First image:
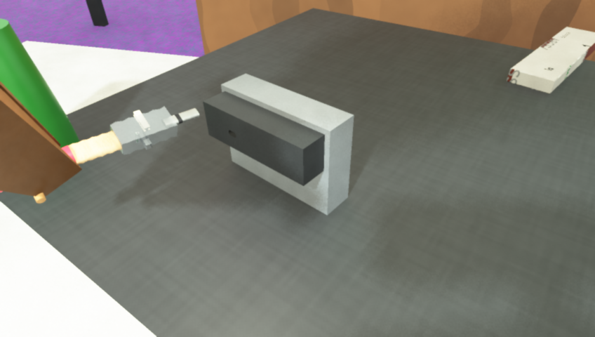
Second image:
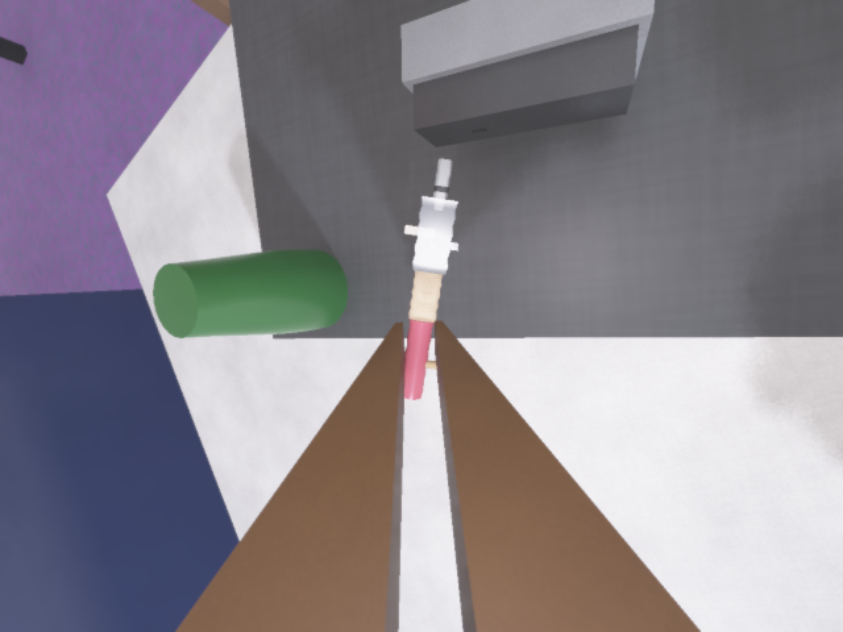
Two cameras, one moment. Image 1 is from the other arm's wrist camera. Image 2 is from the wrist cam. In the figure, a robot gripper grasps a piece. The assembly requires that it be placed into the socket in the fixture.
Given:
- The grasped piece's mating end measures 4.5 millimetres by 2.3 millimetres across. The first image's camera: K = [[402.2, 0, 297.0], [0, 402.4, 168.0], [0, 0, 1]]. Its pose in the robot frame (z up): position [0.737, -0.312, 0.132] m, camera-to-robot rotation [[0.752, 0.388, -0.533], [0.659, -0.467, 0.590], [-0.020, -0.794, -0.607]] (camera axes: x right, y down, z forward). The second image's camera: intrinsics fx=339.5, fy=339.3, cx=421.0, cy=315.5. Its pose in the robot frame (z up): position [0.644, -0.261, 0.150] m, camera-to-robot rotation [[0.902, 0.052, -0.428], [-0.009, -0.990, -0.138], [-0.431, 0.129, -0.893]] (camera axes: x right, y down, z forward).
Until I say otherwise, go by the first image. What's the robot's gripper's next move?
Tilt the piece's tail end 6° toward the bottom of the picture and 7° toward the viewer, pivoting on its leading end. Twist it 24° anticlockwise, as seen from its tail end. Move the piece 15.3 mm toward the bottom of the picture and 3.4 mm away from the viewer. Then slide it straight in.

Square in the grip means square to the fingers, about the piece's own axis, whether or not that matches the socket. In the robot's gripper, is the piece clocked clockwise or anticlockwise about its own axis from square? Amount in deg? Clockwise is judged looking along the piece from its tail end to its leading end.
Unclear from this view: somewhere between 15° clockwise and 16° anticlockwise. I'd look again from closer, or from another side.
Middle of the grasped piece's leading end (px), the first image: [197, 112]
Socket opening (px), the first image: [232, 134]
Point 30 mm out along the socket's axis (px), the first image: [177, 164]
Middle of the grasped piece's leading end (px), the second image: [445, 160]
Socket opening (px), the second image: [478, 130]
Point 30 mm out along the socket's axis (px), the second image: [477, 223]
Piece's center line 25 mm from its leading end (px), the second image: [433, 243]
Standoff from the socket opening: 12.4 mm
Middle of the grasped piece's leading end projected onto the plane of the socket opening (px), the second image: [445, 116]
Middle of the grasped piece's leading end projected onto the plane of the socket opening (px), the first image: [219, 101]

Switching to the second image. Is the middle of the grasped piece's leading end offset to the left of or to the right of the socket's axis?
Left
